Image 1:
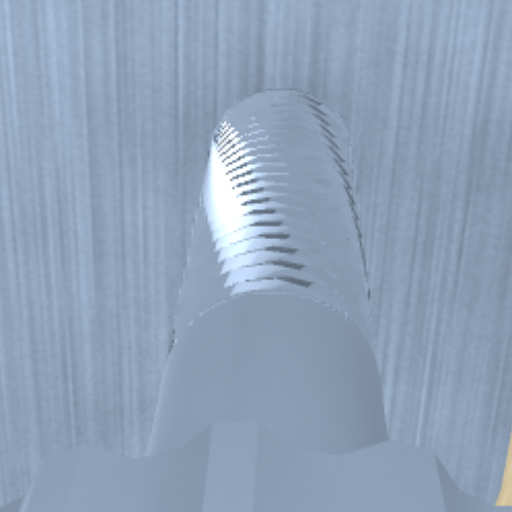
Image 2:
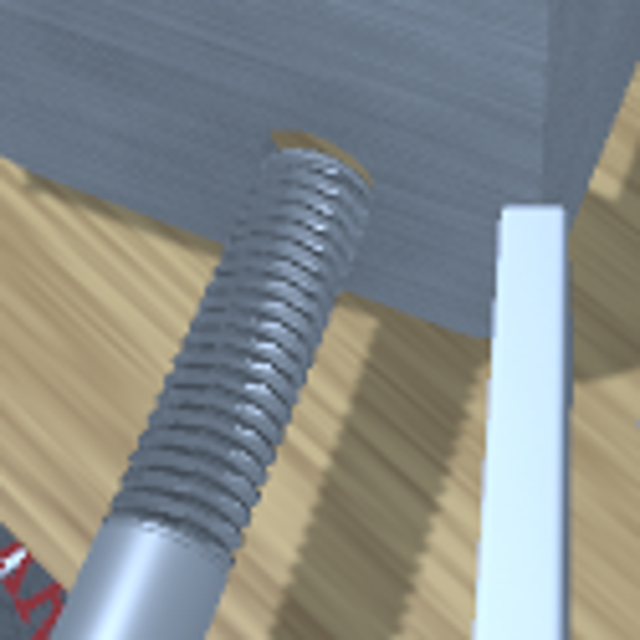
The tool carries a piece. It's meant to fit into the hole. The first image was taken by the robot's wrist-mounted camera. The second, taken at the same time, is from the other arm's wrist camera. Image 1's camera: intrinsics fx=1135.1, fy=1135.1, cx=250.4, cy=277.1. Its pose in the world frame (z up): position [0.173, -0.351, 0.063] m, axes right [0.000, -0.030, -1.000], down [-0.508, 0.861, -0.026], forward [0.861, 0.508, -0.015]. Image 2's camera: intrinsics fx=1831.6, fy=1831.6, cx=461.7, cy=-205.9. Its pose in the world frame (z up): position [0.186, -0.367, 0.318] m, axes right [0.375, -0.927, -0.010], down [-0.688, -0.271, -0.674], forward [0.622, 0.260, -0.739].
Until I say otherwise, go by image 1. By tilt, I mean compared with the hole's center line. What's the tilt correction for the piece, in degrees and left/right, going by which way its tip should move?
2° left
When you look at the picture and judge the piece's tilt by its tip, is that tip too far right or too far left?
The tip is too far right.
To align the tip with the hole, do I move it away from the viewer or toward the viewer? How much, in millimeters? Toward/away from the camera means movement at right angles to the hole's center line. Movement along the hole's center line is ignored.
1.3 mm away
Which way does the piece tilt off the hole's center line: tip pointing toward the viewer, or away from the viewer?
Away
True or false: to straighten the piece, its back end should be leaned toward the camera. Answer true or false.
false
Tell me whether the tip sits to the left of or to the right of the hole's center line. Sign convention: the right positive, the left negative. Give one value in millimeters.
0.1
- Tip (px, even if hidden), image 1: [280, 153]
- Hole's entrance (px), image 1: [280, 156]
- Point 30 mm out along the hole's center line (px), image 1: [286, 260]
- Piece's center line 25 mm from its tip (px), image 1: [278, 222]
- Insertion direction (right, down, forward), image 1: [0.00, -0.51, 0.86]
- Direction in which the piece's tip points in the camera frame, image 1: [0.04, -0.43, 0.90]
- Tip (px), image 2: [319, 182]
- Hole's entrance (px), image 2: [317, 168]
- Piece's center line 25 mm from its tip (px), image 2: [262, 316]
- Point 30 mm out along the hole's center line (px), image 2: [234, 328]
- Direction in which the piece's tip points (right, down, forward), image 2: [0.29, -0.68, 0.67]
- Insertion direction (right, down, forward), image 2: [0.38, -0.69, 0.62]
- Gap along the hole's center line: 2.2 mm
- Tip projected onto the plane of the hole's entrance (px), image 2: [325, 171]
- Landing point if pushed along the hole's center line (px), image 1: [280, 147]
